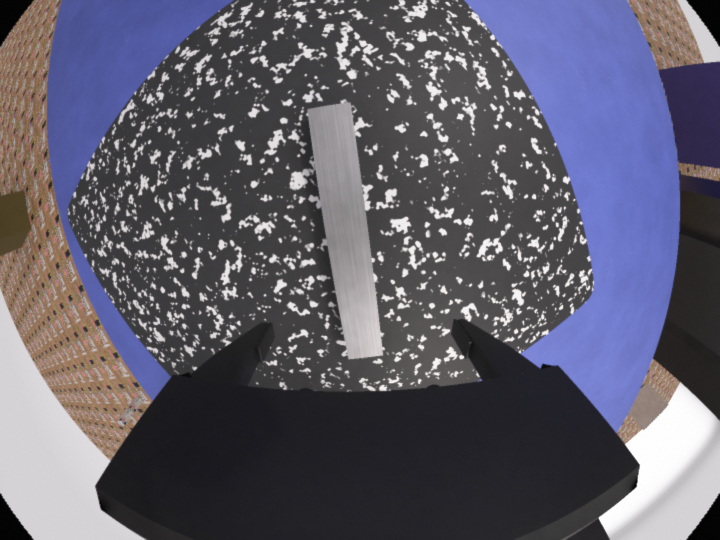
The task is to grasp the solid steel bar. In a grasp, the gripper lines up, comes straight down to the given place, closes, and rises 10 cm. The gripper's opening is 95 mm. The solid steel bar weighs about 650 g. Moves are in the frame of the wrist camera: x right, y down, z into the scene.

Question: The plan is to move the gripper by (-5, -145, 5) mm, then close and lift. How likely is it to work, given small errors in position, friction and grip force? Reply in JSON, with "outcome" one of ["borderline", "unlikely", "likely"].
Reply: {"outcome": "unlikely"}

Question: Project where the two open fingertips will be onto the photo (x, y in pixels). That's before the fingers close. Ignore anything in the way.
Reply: (281, 93) and (429, 91)

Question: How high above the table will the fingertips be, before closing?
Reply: 14 mm

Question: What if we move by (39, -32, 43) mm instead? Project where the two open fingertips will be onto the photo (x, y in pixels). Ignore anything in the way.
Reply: (350, 269) and (482, 267)

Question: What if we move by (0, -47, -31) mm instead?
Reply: (248, 233) and (478, 230)

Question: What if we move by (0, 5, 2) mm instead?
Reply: (275, 337) and (450, 334)

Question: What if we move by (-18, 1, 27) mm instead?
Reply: (261, 320) and (410, 320)

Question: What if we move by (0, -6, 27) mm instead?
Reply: (286, 311) and (438, 308)

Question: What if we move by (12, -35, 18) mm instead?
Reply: (301, 263) and (461, 261)

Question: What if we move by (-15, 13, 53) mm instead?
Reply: (278, 330) and (407, 330)
